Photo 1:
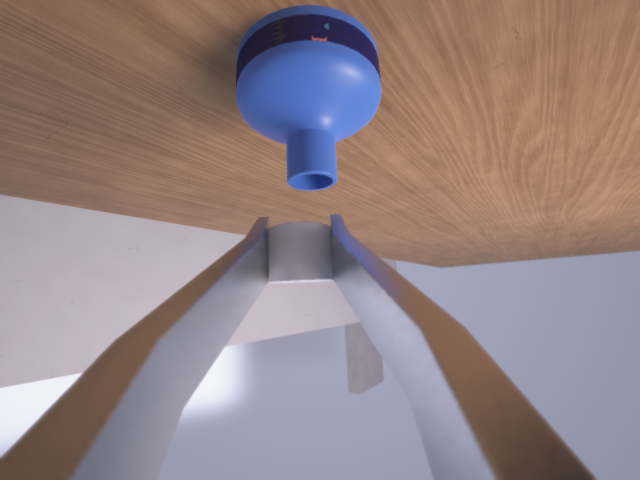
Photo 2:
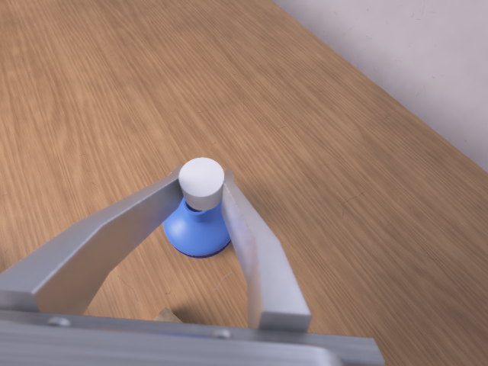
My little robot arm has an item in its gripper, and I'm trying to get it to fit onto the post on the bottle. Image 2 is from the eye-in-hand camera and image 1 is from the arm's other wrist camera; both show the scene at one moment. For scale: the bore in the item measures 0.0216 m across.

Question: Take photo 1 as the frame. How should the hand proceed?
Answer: Move the item 6 mm right and 2 mm away from the camera. Then guide it straight on.
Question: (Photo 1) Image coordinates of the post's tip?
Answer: [312, 182]
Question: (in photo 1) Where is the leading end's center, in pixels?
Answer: [299, 228]
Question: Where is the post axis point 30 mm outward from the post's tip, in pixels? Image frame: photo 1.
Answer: [315, 254]
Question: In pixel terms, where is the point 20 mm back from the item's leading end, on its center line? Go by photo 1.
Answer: [301, 280]
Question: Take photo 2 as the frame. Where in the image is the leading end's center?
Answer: [203, 192]
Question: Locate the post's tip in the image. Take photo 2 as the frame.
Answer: [197, 200]
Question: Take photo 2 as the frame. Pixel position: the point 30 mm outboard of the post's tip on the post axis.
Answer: [193, 180]
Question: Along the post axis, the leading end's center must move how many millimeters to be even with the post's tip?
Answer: 20 mm
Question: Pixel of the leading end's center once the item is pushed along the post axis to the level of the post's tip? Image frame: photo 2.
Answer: [205, 204]
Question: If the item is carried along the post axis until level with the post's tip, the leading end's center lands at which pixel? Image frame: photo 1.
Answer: [298, 181]
